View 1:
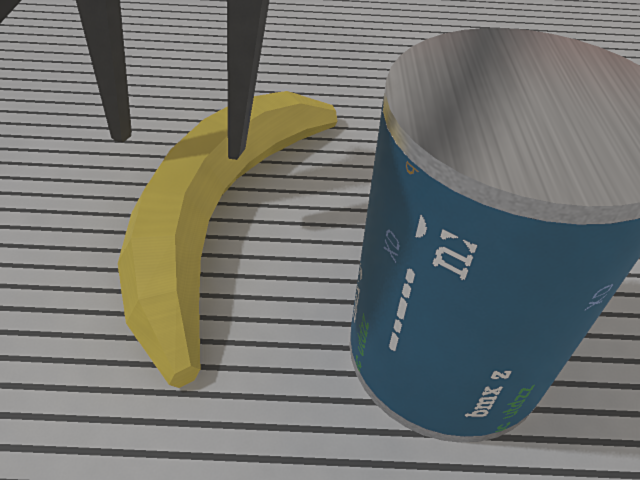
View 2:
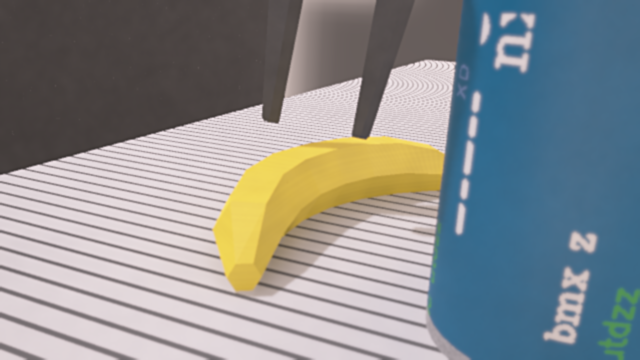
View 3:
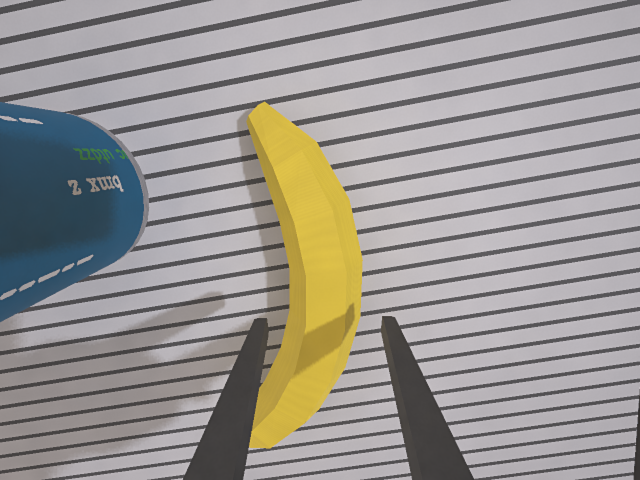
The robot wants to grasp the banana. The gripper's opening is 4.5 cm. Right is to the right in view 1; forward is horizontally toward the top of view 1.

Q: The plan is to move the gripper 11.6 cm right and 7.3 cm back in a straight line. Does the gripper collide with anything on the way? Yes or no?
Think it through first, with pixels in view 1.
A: Path of the gripper's tip: [178, 147] to [495, 295]
Height above the table: 3.8 cm to 3.8 cm
After 6.7 cm, a finger hits the can at [386, 224].
Answer: Yes
